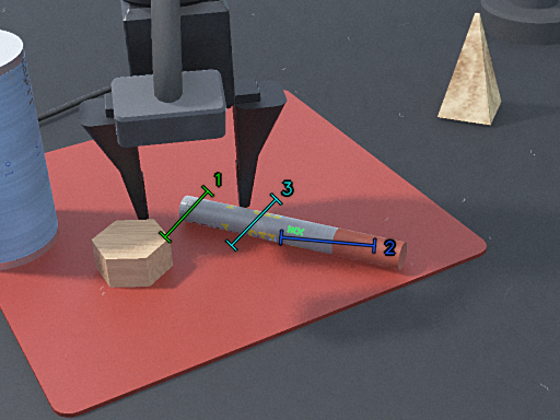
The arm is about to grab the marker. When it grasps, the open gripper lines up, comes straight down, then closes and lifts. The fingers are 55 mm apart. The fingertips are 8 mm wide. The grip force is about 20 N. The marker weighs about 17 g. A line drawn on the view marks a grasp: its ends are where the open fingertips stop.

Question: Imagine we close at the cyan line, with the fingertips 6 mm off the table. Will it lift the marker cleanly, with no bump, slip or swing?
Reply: Yes
